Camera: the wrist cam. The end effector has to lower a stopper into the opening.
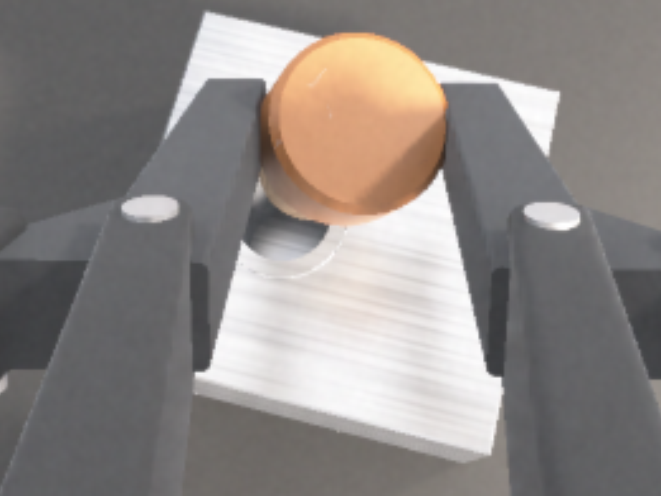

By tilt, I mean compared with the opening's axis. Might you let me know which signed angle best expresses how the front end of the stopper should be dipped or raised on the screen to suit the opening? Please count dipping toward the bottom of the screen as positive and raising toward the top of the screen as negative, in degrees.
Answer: +6°

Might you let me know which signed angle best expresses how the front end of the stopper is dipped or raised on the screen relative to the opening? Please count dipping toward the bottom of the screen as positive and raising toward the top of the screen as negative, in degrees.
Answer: -6°

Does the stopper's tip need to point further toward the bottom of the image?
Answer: Yes

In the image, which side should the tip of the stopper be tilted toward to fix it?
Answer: Right

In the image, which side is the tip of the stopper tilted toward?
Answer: Left

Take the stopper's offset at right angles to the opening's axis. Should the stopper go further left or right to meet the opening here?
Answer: left
